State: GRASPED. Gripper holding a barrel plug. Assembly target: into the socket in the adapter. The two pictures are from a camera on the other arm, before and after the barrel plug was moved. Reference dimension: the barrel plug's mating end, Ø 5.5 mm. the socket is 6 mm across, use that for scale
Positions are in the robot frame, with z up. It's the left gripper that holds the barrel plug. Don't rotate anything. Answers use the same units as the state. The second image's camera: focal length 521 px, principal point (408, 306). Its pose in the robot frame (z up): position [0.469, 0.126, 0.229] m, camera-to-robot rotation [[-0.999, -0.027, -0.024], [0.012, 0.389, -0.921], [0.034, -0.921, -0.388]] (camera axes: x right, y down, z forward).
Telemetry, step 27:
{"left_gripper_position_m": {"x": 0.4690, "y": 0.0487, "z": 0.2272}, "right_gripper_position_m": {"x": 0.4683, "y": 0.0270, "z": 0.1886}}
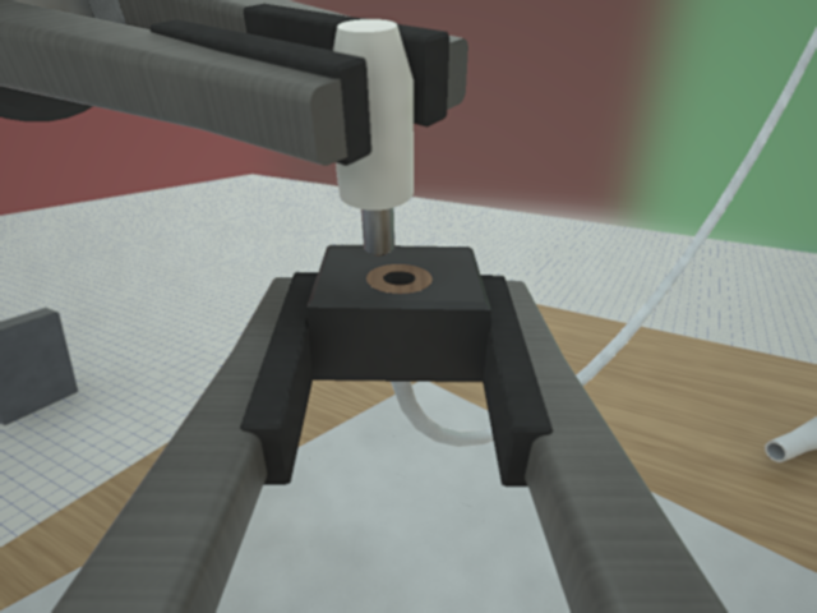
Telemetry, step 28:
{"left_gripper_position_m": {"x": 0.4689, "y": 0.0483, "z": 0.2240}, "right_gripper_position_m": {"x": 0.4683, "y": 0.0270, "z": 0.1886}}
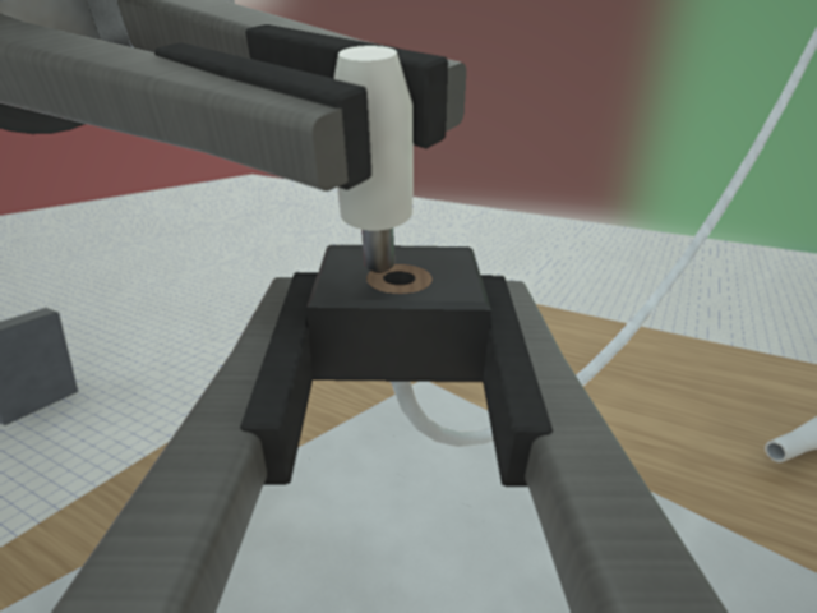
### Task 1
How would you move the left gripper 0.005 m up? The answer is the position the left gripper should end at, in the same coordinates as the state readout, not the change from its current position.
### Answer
{"x": 0.4689, "y": 0.0483, "z": 0.2290}
